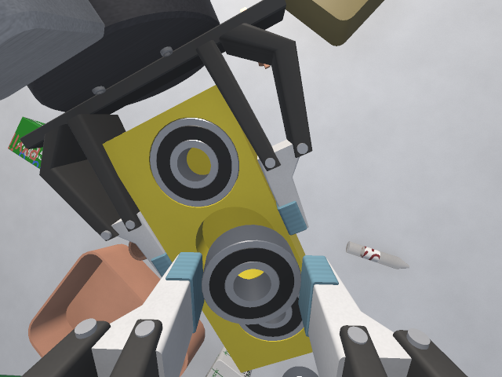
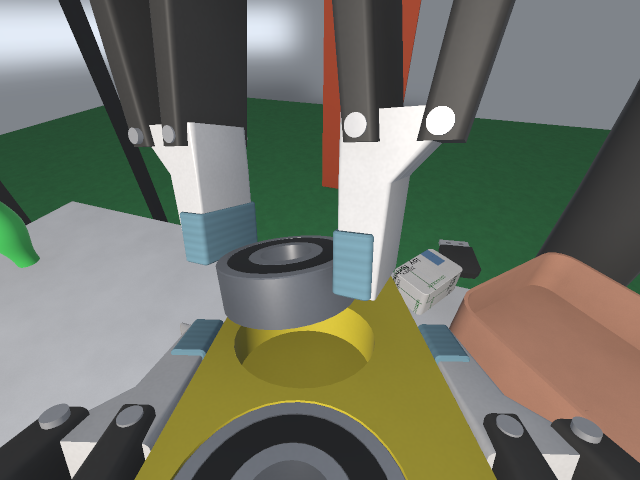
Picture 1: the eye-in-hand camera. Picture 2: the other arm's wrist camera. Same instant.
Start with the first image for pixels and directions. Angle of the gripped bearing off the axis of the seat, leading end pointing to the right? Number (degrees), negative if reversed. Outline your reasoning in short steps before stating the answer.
Leading end at (249,264)
10 mm back along its center line: (251,279)
If it were straight, that would be at (248,279)
The difference has a component of 2.8 px to the right
At about 2.33 px/mm, that's 2.8 / 2.33 = 1.2 mm
Its rear end leans asin(1.2 / 10) = 7° that way, so its leading end points to the left
Answer: -7

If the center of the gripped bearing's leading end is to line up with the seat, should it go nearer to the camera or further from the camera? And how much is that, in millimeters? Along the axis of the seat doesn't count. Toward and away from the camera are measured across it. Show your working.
The first image: leading end at (249,264), seat at (236,245)
The second image: leading end at (291,293), seat at (305,333)
Let g be the gap along the axis, d the offset away from the first image's camera, and s the offset to the right in the first image
s ≈ 7.9 mm
In the first image it looks 7.4 mm out along the axis: 0.52 g + 0.85 d - 0.05 s = 7.4
In the second image it looks 12.3 mm out along the axis: 0.81 g + 0.48 d + 0.34 s = 12.3
Solving: g = 10.1 mm, d = 3.0 mm
Answer: Nearer, 3.0 mm

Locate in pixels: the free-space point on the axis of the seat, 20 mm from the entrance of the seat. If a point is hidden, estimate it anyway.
(231,270)

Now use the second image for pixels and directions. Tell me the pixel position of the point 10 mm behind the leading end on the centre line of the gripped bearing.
(287,264)

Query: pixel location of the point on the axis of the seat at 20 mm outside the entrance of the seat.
(305,274)

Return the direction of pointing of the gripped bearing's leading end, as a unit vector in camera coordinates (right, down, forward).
[0.09, 0.96, 0.25]

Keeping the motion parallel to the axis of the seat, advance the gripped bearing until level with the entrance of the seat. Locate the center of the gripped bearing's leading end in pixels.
(291,320)

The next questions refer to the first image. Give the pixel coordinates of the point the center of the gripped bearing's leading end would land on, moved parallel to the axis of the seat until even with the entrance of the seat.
(250,253)

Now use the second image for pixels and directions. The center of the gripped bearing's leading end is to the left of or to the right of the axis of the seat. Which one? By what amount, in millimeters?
Left, 4.3 mm

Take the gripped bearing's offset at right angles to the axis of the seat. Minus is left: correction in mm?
4.3 mm

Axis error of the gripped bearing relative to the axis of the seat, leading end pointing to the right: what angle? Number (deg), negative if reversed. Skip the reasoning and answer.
+6
